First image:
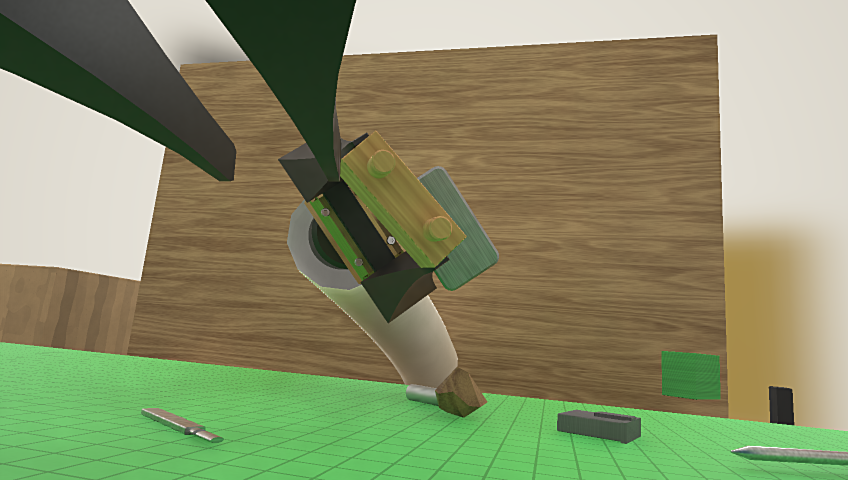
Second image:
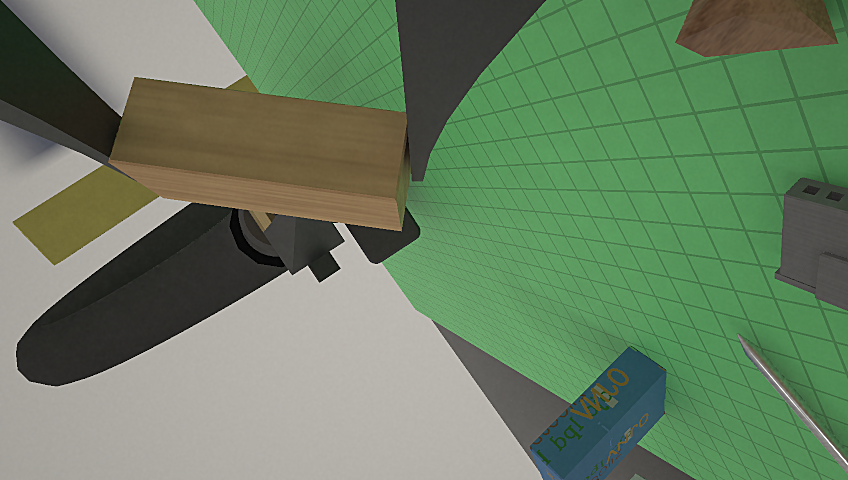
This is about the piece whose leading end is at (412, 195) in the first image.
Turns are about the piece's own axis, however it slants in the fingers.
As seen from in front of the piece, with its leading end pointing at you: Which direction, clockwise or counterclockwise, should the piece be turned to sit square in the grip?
Clockwise
